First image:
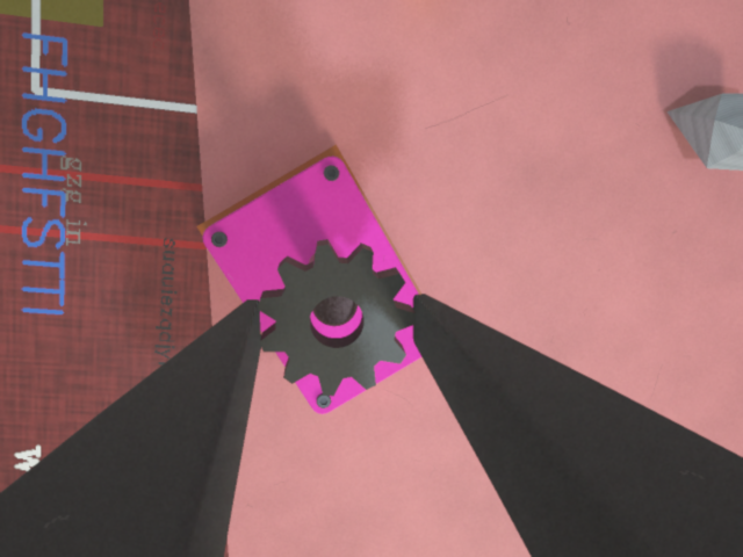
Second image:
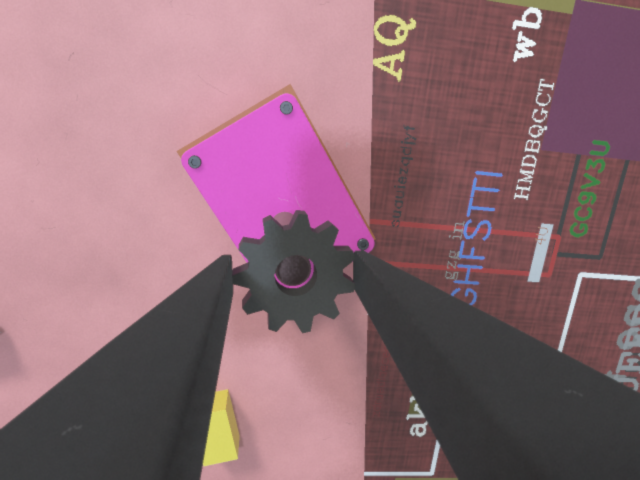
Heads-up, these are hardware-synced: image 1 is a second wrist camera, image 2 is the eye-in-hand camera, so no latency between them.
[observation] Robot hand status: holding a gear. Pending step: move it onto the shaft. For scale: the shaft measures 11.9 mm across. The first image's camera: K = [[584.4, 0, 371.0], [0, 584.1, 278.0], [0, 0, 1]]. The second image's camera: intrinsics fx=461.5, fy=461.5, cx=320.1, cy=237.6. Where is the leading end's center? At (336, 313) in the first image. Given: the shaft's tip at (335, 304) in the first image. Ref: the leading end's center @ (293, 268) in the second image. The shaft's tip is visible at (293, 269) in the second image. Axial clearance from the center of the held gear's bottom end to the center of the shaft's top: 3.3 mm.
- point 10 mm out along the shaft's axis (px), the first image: (337, 314)
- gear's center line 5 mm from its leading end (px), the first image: (336, 319)
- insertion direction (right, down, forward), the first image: [-0.12, -0.18, 0.98]
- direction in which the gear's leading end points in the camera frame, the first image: [-0.08, -0.23, 0.97]
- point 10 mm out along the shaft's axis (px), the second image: (295, 280)
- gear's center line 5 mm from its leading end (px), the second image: (295, 273)
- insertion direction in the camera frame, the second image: [-0.12, -0.27, 0.96]
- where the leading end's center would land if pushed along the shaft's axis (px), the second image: (292, 265)
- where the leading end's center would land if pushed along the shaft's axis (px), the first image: (335, 310)
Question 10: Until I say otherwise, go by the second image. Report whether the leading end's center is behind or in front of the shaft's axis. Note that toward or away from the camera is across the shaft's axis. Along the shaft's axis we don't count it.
in front
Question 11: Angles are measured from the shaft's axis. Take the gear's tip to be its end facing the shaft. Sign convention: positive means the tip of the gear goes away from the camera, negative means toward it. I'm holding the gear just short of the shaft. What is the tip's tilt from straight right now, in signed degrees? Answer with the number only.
2
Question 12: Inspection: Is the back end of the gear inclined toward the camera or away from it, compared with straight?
The back end is inclined 2° toward the camera.
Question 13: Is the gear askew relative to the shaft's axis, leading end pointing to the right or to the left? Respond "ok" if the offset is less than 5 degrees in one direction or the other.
ok
